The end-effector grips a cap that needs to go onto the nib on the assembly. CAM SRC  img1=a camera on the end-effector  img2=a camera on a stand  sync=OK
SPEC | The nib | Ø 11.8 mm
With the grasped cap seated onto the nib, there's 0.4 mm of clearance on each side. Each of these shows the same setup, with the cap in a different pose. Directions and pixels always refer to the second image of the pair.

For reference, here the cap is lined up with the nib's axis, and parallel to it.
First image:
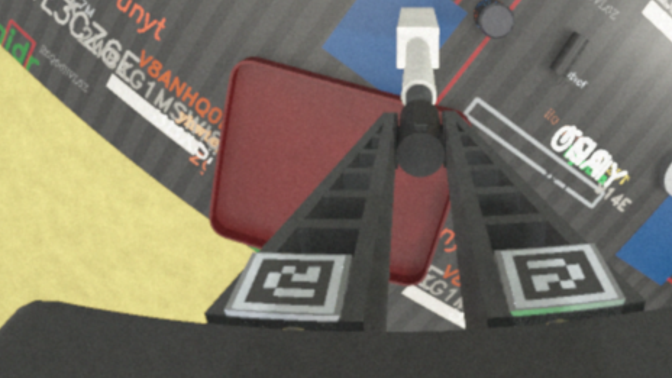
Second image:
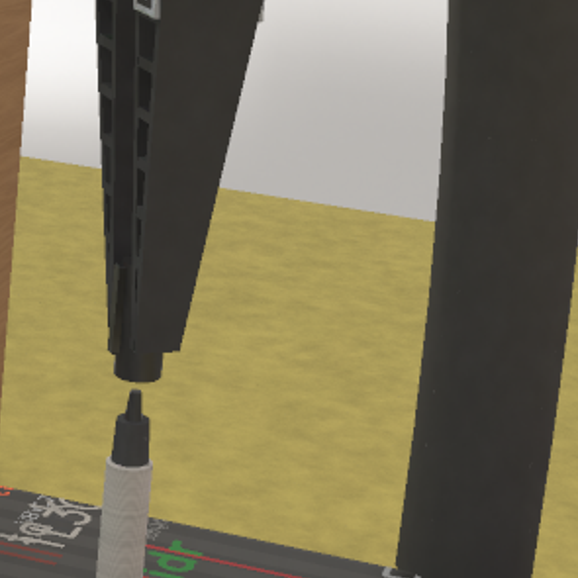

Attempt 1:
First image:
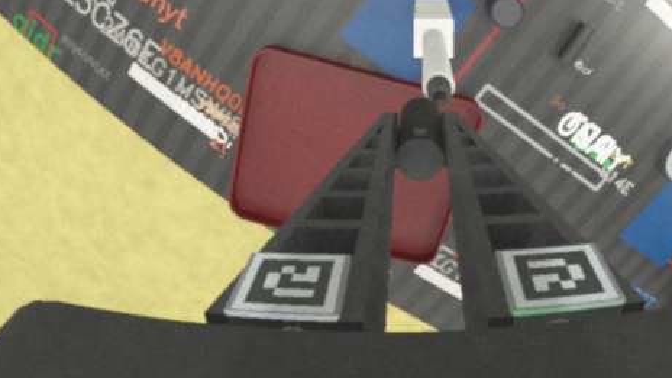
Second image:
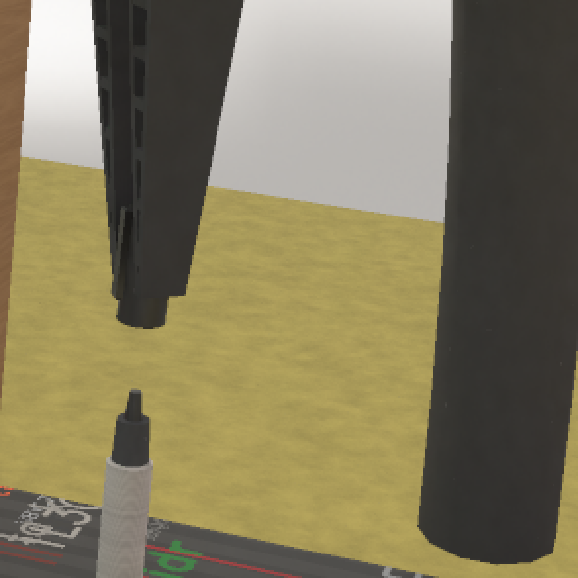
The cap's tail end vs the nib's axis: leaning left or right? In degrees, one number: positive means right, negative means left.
2

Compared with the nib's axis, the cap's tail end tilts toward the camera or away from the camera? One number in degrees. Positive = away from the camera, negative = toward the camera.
0

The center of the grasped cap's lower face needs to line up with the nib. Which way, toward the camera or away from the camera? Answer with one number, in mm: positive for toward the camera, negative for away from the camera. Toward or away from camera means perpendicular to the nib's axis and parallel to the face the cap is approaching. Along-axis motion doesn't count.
-9

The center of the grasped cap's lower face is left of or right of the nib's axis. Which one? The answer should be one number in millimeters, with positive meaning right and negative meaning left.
-1
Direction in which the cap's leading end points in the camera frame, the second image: [-0.12, 0.98, 0.15]

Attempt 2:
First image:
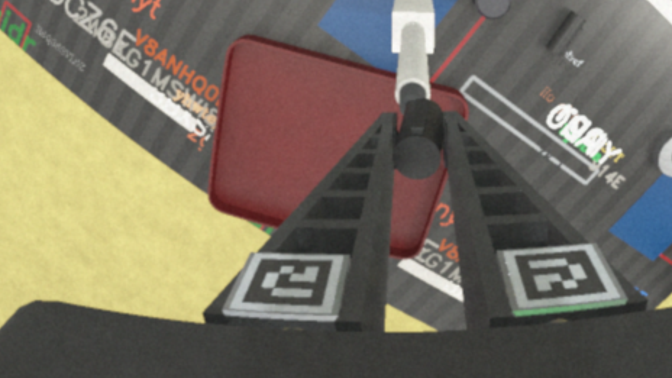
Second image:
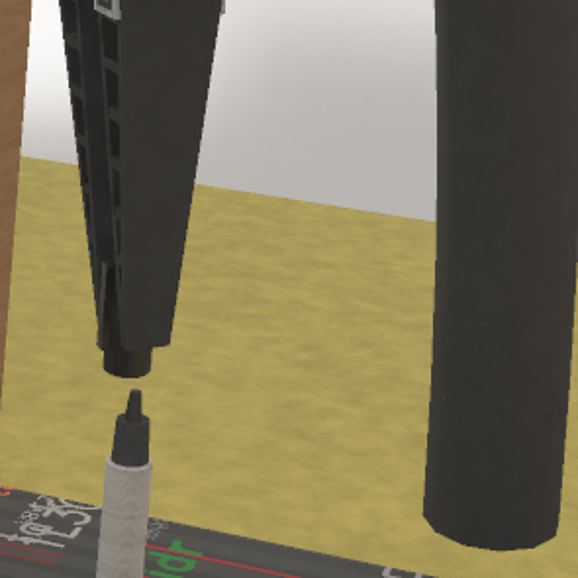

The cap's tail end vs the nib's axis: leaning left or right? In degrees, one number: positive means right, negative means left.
-1

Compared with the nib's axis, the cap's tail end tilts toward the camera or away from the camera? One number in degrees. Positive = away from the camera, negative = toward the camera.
-5

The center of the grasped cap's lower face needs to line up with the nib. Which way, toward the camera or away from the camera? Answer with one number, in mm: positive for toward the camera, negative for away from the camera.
3

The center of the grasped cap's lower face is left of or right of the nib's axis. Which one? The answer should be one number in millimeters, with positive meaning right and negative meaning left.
-3
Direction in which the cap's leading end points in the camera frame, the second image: [-0.08, 0.97, 0.24]

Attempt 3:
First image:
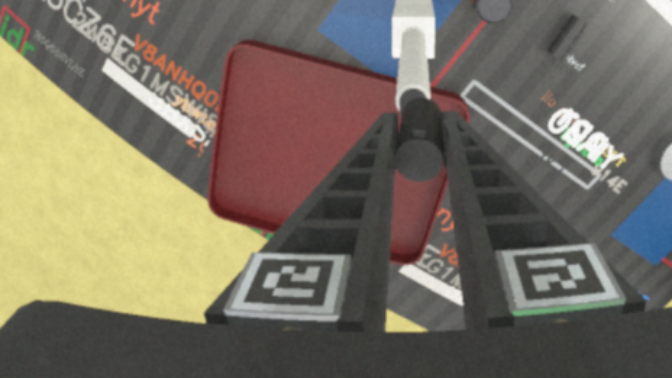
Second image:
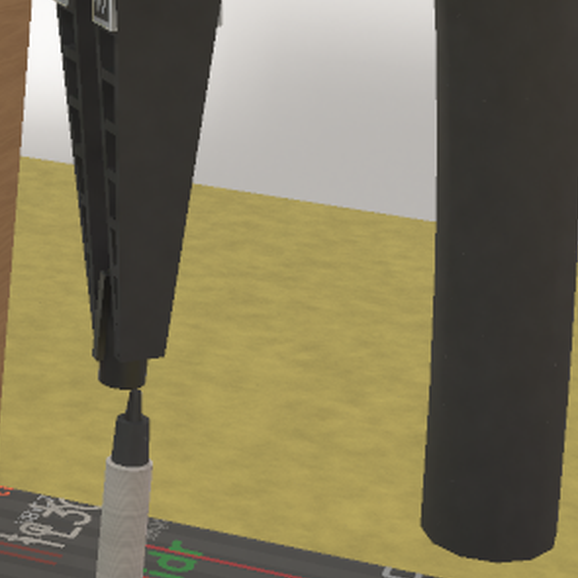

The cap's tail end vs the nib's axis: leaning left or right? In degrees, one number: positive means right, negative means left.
1

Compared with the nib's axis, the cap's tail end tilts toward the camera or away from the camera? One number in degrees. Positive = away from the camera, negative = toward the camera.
-2

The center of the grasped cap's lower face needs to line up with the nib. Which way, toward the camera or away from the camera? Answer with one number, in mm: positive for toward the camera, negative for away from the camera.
2

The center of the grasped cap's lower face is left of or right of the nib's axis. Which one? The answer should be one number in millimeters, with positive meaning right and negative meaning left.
-5
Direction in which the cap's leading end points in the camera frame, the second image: [-0.10, 0.98, 0.19]

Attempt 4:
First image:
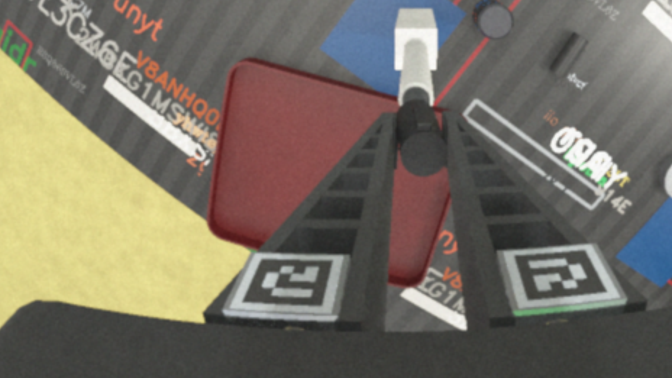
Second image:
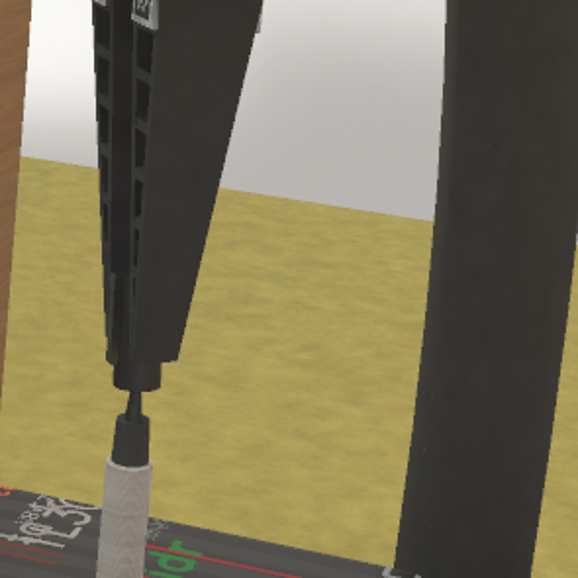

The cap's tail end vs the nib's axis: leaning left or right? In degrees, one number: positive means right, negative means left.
-2

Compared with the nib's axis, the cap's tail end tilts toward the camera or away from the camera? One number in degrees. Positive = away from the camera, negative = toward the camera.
4

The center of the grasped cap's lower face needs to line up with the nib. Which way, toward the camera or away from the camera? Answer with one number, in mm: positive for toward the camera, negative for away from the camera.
0

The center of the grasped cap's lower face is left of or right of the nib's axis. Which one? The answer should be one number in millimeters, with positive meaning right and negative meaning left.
0
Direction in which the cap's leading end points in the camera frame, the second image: [-0.06, 0.99, 0.09]
